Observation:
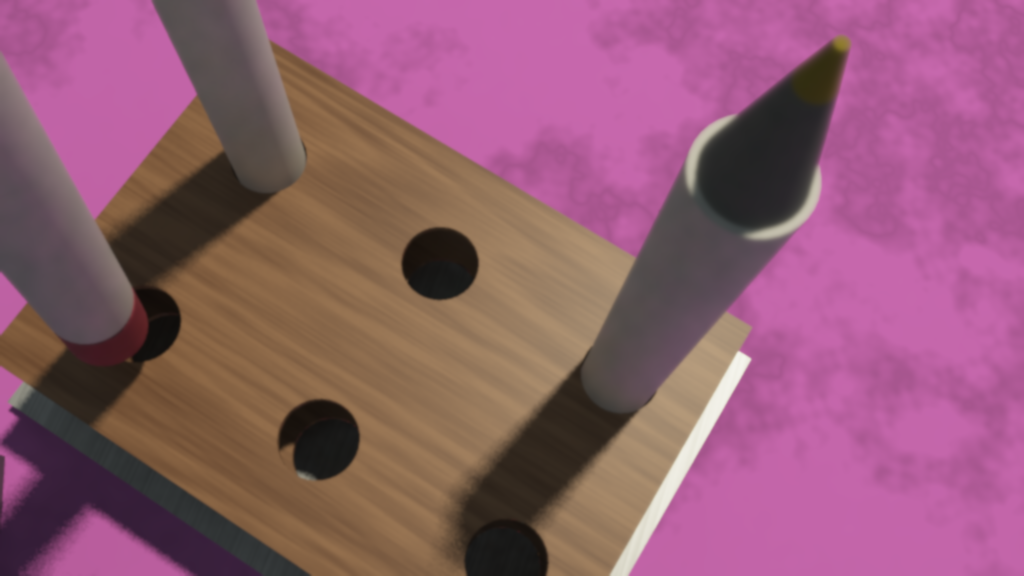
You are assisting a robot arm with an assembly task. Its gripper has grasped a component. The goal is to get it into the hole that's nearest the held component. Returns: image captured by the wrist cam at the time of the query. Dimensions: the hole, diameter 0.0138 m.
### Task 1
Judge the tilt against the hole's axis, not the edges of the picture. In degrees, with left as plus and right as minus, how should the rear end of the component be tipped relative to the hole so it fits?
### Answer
+6°
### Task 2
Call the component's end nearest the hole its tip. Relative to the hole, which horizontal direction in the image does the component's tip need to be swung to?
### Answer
Right
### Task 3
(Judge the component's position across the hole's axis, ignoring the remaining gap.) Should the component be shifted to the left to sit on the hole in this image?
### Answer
No
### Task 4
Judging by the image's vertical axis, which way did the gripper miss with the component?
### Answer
Down
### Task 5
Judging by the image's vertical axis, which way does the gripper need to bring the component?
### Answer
Up
